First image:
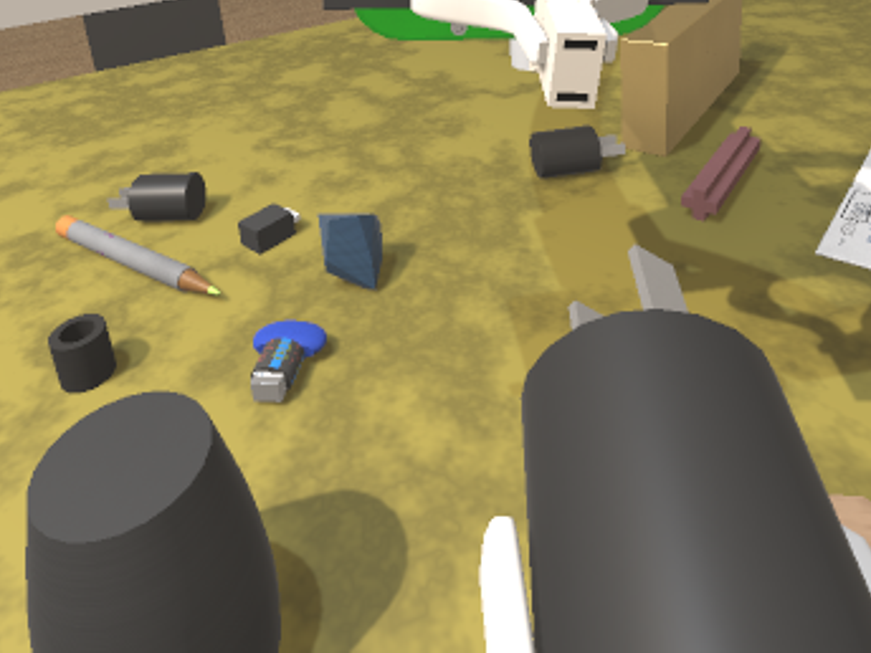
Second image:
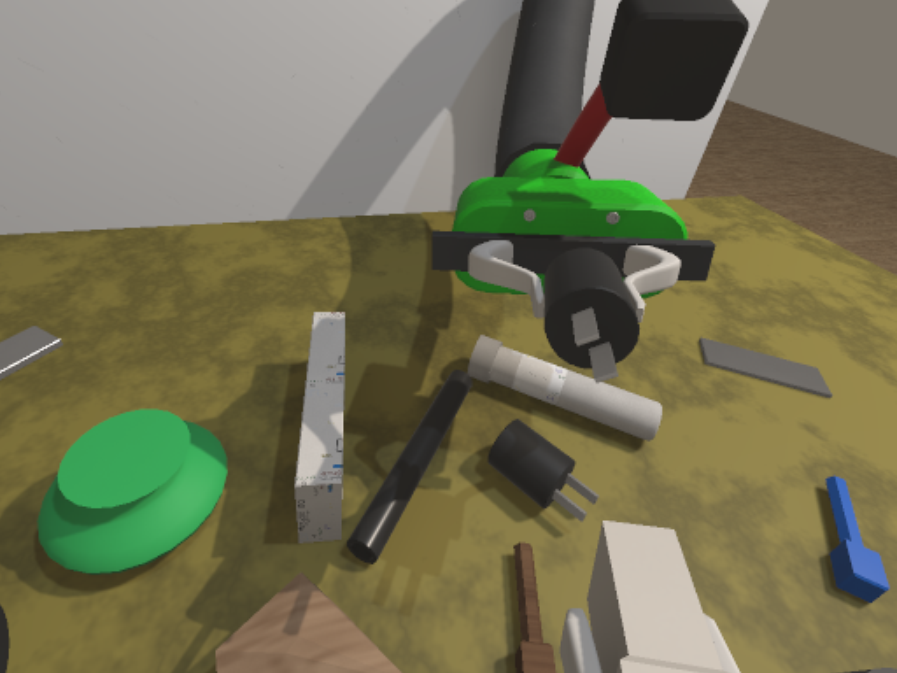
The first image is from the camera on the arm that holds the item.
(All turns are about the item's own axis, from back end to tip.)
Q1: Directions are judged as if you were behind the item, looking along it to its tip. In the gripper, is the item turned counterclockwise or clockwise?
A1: Clockwise
